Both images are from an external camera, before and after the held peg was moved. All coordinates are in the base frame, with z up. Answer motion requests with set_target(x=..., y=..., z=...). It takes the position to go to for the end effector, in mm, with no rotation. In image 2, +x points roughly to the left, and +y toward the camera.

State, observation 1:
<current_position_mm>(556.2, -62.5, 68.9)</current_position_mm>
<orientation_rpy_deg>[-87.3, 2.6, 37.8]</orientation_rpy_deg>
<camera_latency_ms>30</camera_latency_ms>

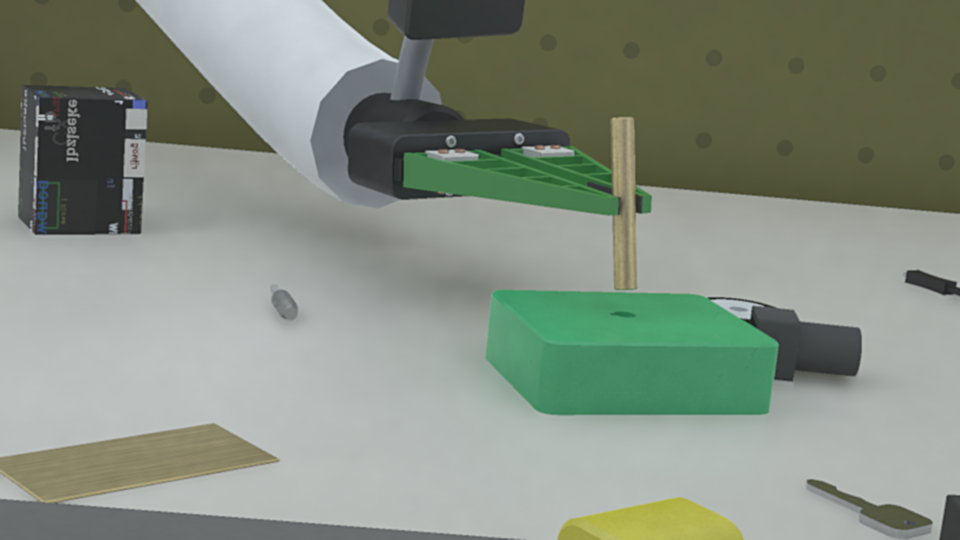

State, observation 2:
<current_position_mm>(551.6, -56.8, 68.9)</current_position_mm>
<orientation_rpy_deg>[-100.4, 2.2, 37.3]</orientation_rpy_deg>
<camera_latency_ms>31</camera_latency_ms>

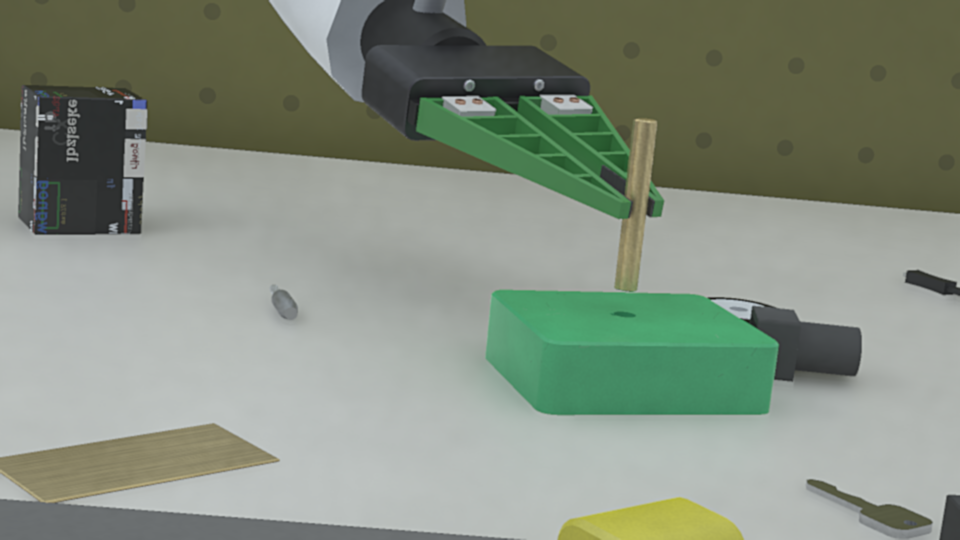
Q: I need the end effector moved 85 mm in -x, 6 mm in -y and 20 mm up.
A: set_target(x=466.6, y=-62.8, z=88.9)
